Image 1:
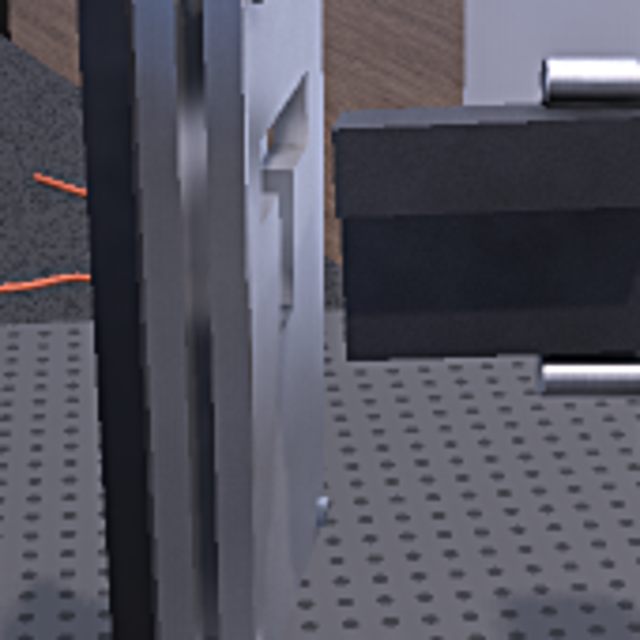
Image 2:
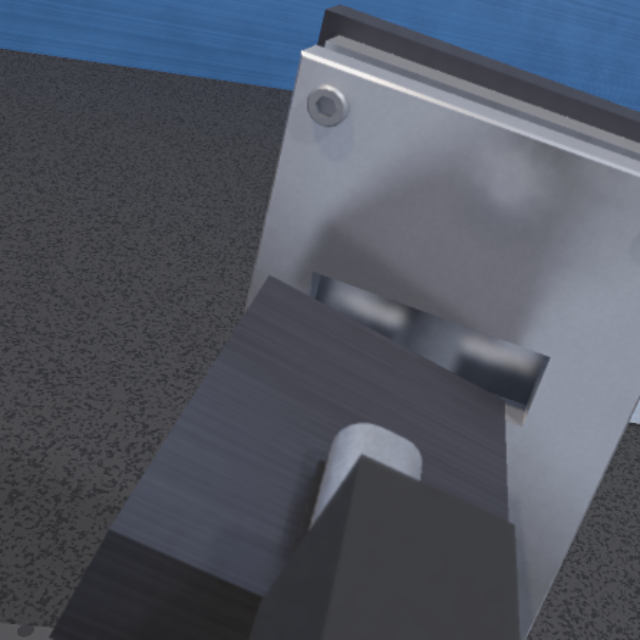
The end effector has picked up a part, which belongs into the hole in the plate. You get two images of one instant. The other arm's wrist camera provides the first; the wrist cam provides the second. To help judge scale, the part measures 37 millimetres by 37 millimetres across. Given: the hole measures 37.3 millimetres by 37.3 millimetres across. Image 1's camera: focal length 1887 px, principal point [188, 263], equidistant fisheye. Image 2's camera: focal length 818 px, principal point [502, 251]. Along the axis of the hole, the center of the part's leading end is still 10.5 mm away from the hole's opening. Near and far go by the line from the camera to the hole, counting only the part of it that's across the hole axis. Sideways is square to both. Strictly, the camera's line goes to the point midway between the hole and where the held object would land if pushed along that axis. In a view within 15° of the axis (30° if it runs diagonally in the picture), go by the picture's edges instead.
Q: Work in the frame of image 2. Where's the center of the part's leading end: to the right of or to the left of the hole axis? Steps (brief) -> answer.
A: Leading end at [328, 436], hole at [398, 413]
Gap along the axis ≈ 10.5 mm
Pushed straight in, it lands at [350, 397]
Its miss has a component of 50.4 px left
Scale that way ≈ 6.4 px/mm
Offset = 50.4 / 6.4 = 7.9 mm
Answer: left

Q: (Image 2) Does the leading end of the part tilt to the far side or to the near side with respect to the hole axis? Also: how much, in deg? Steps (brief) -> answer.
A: If it were straight, the part would be seen about 40° from end-on
It's seen about 36° from end-on
Its back end leans 40 - 36 = 4° to the near side, so its leading end points to the far side
Answer: 4° to the far side

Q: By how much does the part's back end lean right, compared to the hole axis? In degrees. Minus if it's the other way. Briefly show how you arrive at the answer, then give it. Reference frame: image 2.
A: Leading end at [328, 436]
10 mm back along its center line: [314, 480]
If it were straight, that would be at [303, 480]
The difference has a component of 9.8 px right
At about 7.52 px/mm, that's 9.8 / 7.52 = 1.3 mm
Its back end leans asin(1.3 / 10) = 7° that way, so its leading end points left
Answer: 7

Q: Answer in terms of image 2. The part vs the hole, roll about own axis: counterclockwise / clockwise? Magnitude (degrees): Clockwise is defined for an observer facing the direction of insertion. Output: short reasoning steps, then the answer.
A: Across its leading end, its midline runs from [210, 378] to [438, 491]
Matched to the hole, that would run from [200, 403] to [450, 469]
So it's rolled about 14° clockwise
Answer: 14° clockwise
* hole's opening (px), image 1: [286, 214]
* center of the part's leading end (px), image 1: [342, 238]
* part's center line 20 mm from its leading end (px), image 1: [470, 233]
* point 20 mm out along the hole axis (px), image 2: [361, 496]
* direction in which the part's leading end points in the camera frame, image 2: [-0.01, -0.37, 0.93]
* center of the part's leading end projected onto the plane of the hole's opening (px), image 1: [276, 233]
